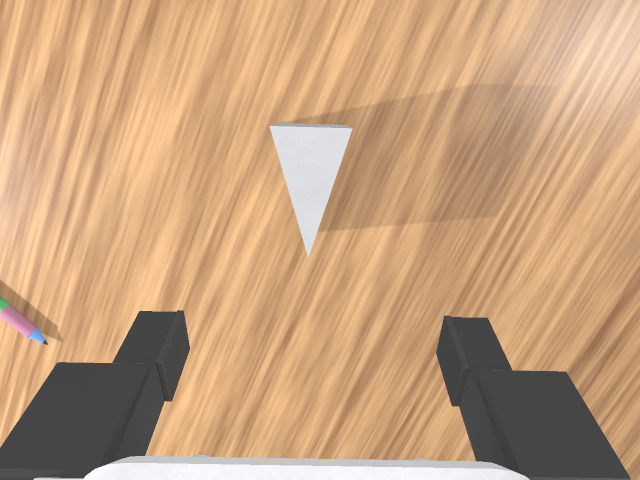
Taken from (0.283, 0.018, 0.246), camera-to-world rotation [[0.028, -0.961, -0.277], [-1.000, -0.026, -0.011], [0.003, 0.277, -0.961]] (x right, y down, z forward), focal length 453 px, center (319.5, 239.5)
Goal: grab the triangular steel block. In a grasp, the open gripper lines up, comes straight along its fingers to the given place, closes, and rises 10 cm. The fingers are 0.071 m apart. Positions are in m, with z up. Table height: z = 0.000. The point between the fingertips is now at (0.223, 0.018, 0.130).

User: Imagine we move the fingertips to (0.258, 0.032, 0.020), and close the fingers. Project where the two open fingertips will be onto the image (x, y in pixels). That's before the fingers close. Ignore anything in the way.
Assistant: (218, 160) and (361, 163)

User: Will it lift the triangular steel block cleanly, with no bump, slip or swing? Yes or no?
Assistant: Yes
